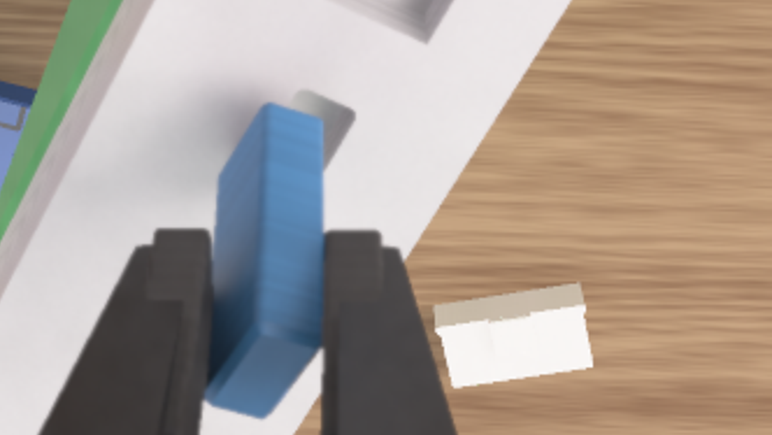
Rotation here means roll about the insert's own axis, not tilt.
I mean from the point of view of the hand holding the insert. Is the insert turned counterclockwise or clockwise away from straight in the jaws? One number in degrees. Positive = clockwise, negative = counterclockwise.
+26

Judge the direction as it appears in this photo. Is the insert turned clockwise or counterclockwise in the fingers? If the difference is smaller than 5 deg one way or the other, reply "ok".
Clockwise

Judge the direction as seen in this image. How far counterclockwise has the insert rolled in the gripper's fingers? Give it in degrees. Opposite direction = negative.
-26
